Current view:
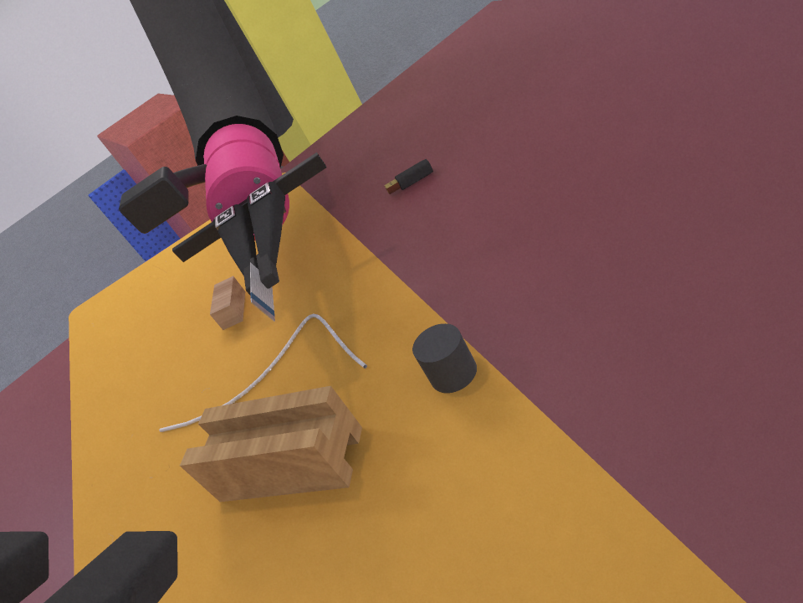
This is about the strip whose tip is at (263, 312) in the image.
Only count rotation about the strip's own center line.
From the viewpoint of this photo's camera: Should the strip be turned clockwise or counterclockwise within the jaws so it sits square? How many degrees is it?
Clockwise, 8°
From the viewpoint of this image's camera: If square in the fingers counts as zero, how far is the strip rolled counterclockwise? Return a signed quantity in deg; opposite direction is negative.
8
